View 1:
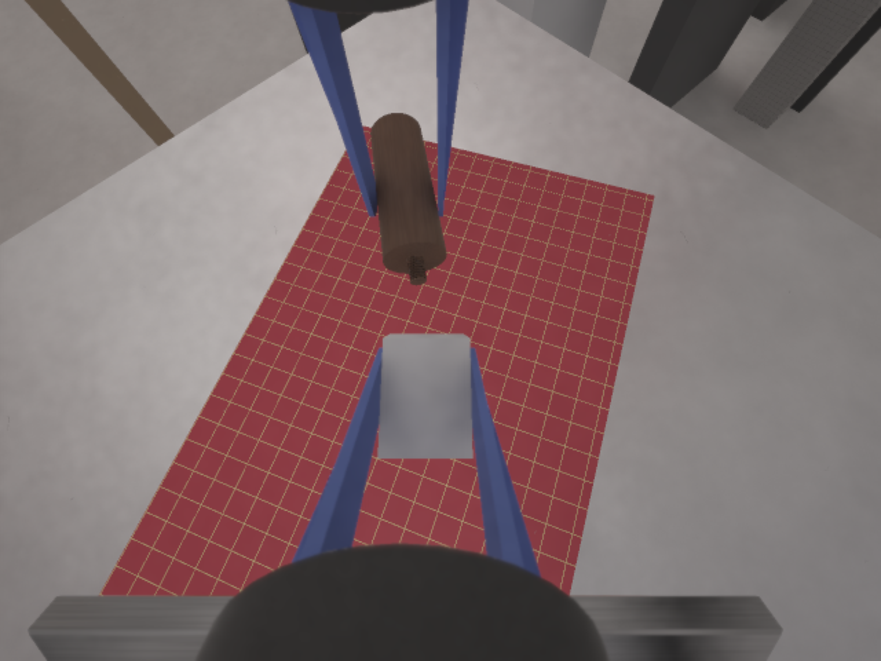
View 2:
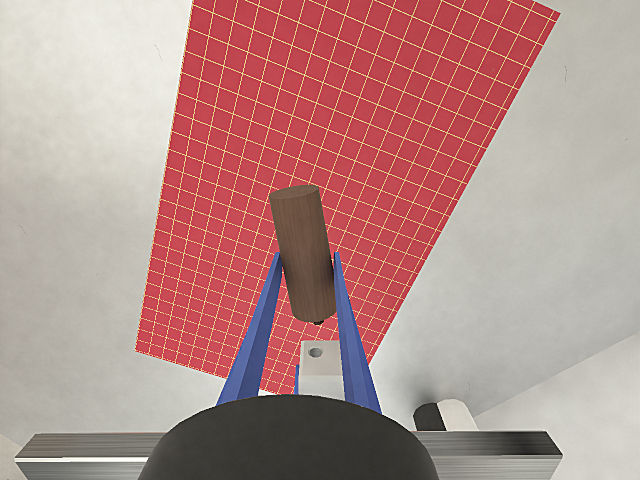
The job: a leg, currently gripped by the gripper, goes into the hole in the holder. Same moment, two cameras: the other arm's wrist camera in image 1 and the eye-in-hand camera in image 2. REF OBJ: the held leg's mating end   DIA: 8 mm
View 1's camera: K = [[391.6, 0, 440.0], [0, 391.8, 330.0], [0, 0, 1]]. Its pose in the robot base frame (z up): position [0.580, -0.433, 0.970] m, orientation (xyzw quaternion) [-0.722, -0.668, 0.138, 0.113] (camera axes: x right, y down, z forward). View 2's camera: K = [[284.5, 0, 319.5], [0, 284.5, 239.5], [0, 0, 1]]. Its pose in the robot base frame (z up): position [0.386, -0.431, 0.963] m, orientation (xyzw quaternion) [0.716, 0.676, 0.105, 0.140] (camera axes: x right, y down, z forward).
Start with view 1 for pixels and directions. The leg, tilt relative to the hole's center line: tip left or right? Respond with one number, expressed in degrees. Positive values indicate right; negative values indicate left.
8.8

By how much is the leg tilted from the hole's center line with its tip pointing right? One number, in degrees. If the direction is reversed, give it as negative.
8.8

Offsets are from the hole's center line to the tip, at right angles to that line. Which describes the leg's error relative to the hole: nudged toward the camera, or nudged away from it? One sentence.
It's nudged toward the camera.

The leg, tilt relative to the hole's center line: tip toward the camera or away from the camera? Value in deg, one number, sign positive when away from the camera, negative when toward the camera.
-1.1
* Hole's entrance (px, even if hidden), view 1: [414, 346]
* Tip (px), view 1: [418, 282]
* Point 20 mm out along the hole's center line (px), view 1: [415, 303]
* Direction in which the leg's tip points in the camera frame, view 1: [0.15, 0.94, -0.29]
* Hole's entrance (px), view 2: [315, 351]
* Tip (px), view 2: [318, 321]
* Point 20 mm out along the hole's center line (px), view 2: [315, 328]
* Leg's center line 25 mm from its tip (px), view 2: [312, 288]
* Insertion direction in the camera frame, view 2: [-0.01, 0.92, 0.40]
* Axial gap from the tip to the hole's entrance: 29 mm
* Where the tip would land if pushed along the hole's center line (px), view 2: [318, 355]
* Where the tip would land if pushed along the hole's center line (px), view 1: [417, 344]

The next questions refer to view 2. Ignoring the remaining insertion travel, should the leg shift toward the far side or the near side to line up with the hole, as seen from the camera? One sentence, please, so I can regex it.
It should shift toward the far side.

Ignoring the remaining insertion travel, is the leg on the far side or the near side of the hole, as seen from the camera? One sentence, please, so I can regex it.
It is on the near side.
